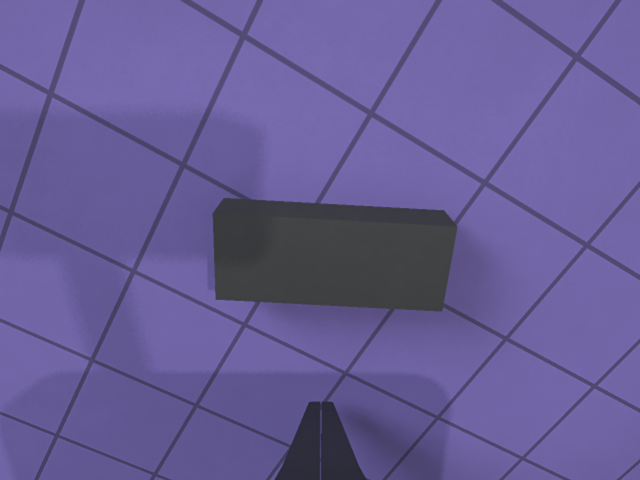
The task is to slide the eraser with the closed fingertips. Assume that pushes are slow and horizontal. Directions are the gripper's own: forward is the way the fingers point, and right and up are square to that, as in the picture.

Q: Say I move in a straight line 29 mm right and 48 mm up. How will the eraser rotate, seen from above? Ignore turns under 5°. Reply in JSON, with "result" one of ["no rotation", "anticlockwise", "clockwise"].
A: {"result": "anticlockwise"}

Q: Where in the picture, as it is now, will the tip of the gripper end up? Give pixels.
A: (432, 260)

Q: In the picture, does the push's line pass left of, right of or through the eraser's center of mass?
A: Right of it

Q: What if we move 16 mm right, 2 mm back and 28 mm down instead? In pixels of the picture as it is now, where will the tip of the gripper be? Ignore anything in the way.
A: (370, 479)
